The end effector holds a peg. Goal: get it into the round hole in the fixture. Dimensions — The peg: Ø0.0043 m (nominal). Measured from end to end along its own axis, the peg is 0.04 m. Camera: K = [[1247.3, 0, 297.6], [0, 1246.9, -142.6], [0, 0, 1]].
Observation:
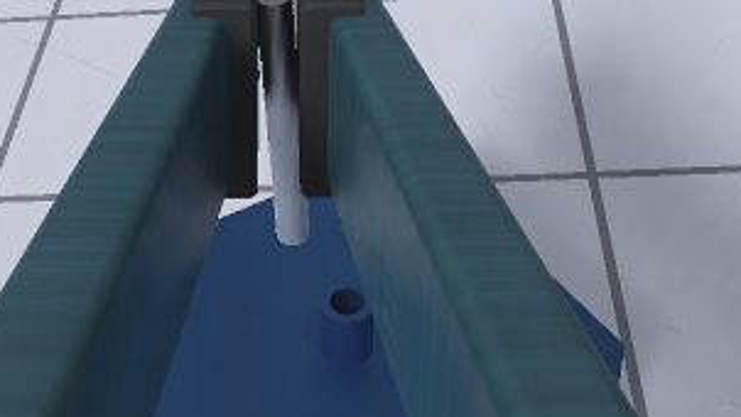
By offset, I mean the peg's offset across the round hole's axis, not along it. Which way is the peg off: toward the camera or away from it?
Toward the camera, 1 mm.
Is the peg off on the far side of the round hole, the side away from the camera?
No
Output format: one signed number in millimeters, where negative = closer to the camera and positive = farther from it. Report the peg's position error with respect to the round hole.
-1
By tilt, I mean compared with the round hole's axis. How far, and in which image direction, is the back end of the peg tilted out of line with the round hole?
2° to the left
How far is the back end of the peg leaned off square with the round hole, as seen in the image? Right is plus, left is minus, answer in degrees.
-2°
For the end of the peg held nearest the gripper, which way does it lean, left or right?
left
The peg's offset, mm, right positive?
-7 mm
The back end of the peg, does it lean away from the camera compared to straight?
No
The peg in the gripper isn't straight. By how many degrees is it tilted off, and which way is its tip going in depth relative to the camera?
6°, tip away from the camera
